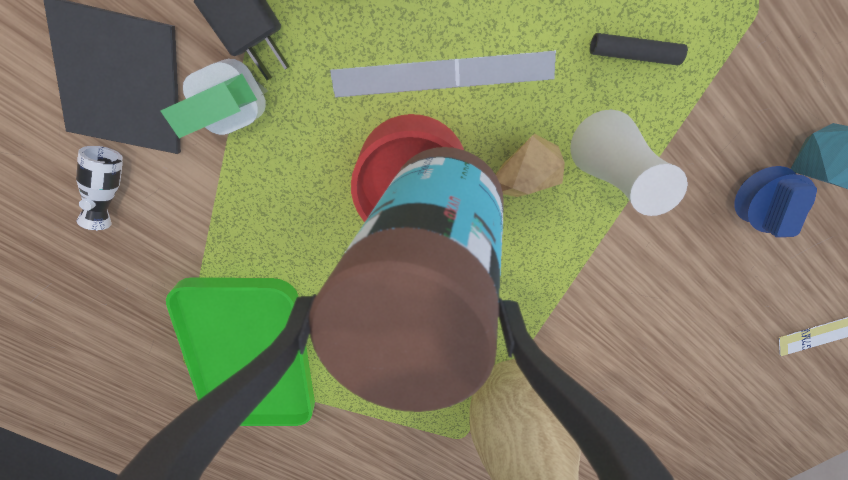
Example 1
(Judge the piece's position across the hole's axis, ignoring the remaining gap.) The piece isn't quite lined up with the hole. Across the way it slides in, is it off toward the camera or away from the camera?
away
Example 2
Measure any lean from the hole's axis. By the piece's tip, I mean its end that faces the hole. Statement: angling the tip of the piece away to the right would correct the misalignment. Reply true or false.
false
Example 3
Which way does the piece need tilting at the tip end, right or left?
Left
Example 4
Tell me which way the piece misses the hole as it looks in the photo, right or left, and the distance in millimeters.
Right, 20.1 millimeters
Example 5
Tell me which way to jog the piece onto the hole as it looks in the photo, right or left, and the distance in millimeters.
Left, 20.1 millimeters
